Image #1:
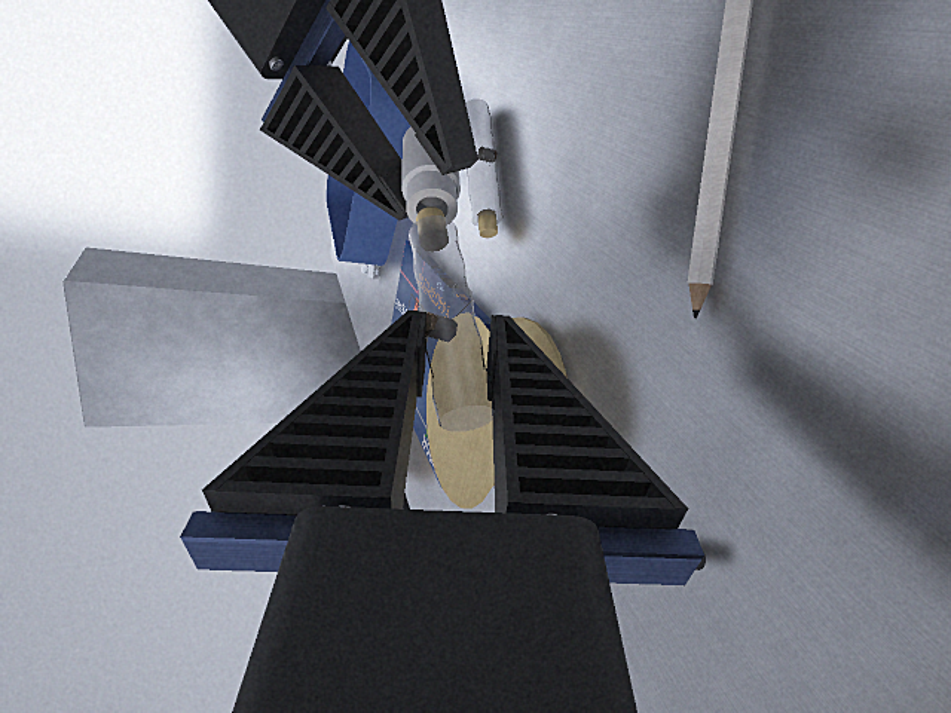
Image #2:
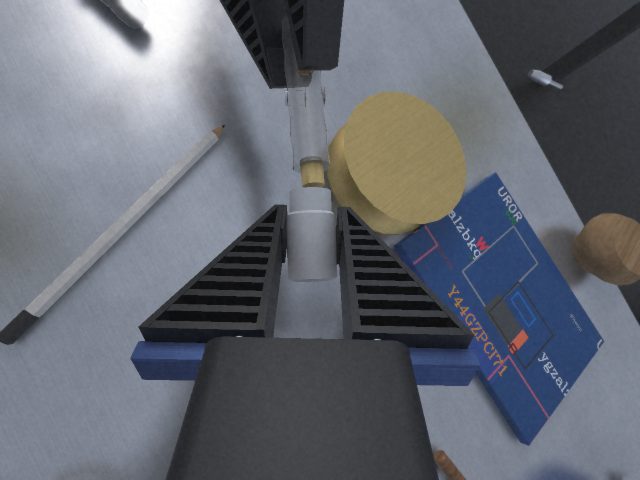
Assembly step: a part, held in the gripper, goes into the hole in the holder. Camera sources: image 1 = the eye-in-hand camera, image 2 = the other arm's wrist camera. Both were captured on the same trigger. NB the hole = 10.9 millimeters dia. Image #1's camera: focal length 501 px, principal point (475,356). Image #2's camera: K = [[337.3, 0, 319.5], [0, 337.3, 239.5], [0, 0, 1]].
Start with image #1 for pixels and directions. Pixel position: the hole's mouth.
(432,209)
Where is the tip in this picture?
(430,217)
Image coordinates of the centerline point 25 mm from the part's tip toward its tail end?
(440,272)
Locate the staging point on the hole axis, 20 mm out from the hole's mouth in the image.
(433,252)
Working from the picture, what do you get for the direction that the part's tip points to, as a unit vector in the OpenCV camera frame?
[-0.17, -0.83, 0.53]
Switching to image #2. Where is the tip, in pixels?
(313,185)
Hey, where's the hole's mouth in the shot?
(310,191)
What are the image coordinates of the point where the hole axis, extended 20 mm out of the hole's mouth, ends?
(308,144)
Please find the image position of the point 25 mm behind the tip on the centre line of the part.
(308,129)
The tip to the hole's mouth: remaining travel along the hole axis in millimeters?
2.5 mm
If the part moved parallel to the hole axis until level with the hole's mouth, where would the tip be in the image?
(313,191)
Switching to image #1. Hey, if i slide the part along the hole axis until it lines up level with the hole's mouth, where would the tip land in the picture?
(430,212)
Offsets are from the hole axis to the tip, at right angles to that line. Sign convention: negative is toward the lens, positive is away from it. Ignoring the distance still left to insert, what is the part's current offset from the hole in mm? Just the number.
1.3
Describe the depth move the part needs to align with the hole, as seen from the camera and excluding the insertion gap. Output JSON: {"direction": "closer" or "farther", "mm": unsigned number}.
{"direction": "closer", "mm": 1.3}
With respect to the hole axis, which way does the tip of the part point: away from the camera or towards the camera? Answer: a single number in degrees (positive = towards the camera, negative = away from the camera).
0
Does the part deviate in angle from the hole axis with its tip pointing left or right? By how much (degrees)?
6 deg left
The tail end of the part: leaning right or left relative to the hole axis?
Right
